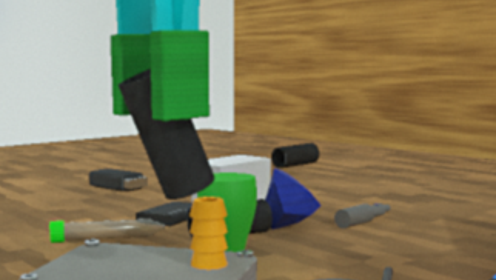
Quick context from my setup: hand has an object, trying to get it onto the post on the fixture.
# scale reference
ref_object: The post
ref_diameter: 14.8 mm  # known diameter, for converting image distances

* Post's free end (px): x=208, y=199
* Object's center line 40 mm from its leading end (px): x=148, y=84
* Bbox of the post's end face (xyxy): [193, 197, 222, 202]
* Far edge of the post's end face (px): x=208, y=197
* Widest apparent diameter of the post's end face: 29 px
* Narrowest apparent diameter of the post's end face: 5 px
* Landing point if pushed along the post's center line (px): x=190, y=213
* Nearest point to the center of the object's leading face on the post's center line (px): x=207, y=176

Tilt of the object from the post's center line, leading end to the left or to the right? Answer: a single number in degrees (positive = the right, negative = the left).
20

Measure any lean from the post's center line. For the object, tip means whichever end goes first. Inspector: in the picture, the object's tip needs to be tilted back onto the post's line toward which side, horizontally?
Left

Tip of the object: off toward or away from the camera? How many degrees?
Away, 8°

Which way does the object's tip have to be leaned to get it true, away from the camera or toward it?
Toward

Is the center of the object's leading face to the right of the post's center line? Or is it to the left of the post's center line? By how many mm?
Left, 6.7 mm

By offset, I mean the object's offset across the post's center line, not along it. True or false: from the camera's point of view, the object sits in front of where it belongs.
True

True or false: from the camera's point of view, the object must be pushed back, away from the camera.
True
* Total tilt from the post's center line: 22°
